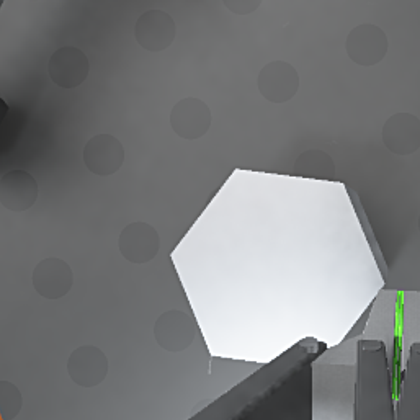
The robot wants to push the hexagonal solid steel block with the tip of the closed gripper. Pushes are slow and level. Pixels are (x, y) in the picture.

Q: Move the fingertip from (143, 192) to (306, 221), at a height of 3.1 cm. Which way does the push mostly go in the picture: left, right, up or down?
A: right

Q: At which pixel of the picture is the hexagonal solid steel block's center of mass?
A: (292, 263)

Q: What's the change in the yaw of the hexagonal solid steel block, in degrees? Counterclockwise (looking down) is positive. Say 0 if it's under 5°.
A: -26
